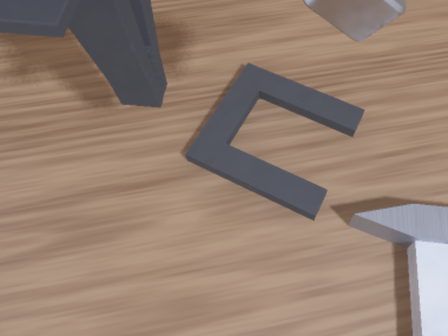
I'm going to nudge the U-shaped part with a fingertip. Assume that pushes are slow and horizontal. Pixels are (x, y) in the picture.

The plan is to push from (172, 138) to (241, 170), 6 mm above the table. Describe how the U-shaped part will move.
It slides, and turns counterclockwise by about 30° (seen from above).
